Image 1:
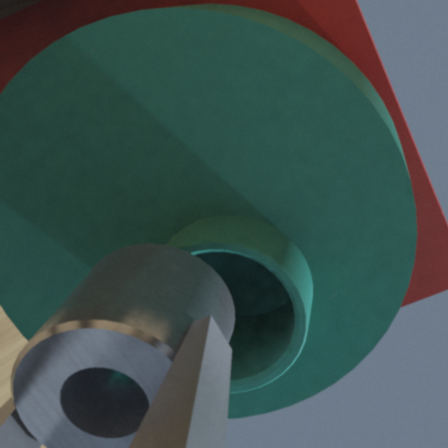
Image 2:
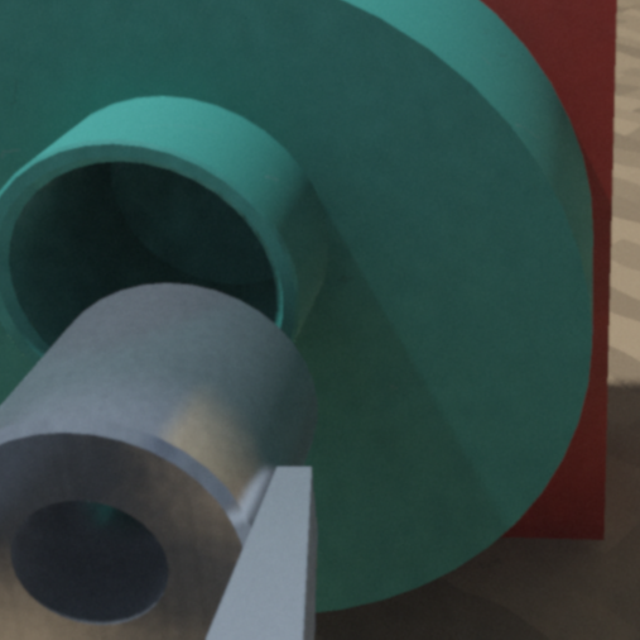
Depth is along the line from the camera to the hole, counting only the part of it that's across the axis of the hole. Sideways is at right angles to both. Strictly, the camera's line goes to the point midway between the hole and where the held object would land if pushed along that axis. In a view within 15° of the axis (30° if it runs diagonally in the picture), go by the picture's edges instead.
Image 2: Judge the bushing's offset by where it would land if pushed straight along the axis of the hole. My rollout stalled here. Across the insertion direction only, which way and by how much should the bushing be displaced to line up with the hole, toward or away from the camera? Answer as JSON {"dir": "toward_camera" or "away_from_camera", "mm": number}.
{"dir": "toward_camera", "mm": 4.3}
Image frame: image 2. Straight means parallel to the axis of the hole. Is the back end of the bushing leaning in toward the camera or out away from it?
toward
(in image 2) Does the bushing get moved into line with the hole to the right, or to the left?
left
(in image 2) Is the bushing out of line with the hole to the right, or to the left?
right
